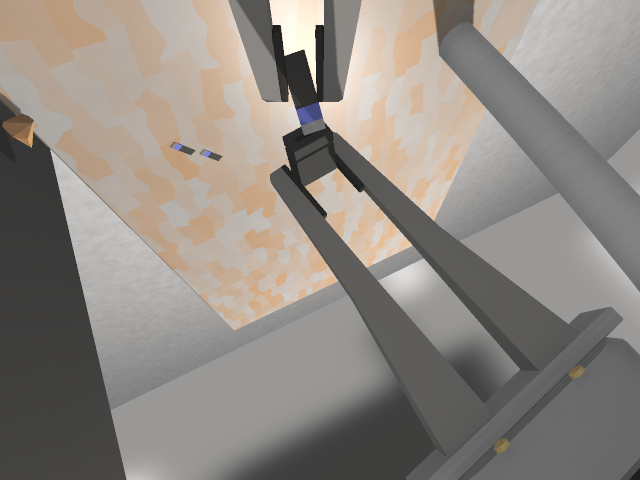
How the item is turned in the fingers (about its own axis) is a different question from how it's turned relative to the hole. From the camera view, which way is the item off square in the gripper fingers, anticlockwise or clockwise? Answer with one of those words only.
anticlockwise
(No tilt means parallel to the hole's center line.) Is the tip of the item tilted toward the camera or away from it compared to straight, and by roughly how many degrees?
Toward the camera, 21°
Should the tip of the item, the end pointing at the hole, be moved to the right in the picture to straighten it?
No
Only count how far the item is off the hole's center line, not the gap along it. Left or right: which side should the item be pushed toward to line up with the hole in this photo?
left
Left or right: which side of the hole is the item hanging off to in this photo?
right
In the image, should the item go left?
Yes
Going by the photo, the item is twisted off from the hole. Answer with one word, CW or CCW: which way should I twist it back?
CCW
